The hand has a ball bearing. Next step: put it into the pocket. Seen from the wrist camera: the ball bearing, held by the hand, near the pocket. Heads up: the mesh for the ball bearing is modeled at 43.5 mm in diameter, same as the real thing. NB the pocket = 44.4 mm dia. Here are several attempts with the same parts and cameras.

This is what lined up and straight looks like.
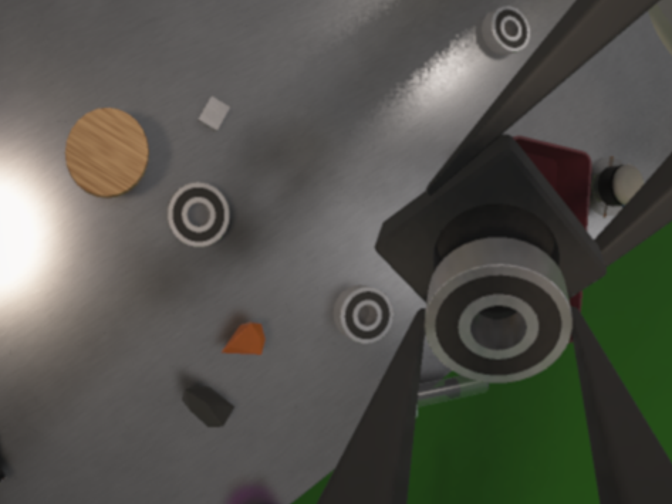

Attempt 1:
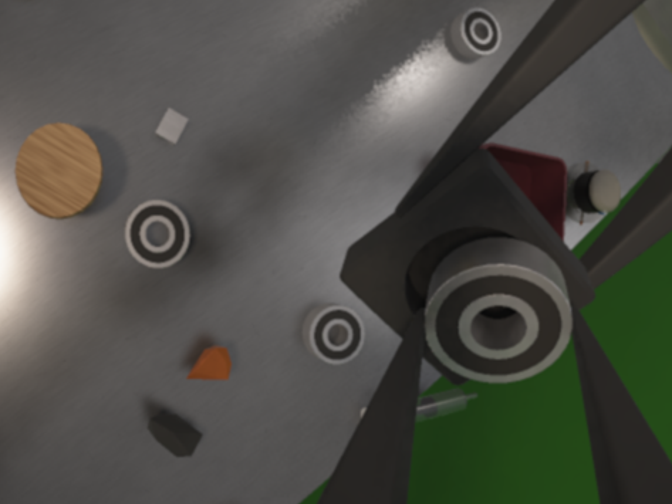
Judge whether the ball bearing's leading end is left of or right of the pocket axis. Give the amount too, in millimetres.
right, 7.0 mm
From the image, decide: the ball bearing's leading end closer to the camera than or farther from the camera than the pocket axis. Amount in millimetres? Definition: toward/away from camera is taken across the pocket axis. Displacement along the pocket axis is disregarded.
farther, 2.7 mm
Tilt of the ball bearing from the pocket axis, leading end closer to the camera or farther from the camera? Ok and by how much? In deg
0°

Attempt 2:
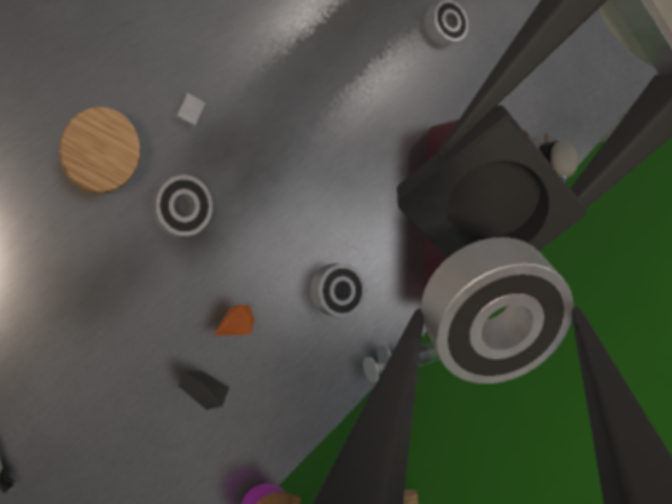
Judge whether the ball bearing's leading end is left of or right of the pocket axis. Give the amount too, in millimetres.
left, 14.7 mm
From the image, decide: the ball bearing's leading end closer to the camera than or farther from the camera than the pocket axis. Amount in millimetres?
closer, 9.2 mm
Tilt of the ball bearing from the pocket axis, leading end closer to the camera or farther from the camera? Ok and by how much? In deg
closer, 4°

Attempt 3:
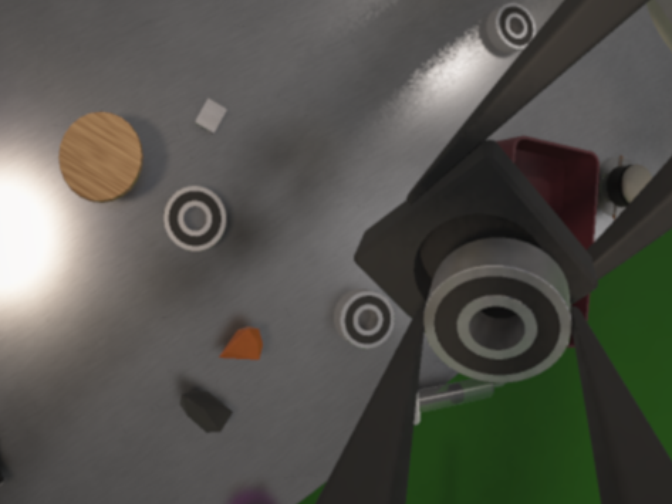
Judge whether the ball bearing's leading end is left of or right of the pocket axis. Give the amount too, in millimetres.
right, 6.7 mm
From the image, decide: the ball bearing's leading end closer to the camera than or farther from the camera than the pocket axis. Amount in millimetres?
farther, 1.2 mm
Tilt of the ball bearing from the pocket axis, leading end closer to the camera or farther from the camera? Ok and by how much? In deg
closer, 1°
